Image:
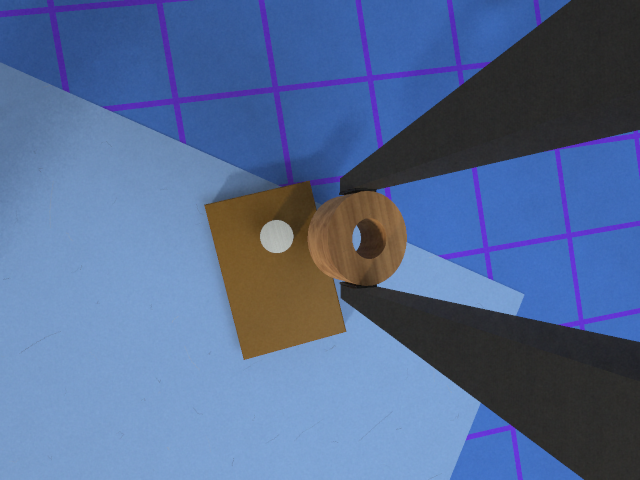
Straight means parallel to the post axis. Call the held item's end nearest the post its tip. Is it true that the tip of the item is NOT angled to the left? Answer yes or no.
no

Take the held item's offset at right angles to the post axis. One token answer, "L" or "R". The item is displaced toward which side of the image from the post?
R

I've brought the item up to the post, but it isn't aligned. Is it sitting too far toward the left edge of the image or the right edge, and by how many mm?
The right edge, 32.9 mm
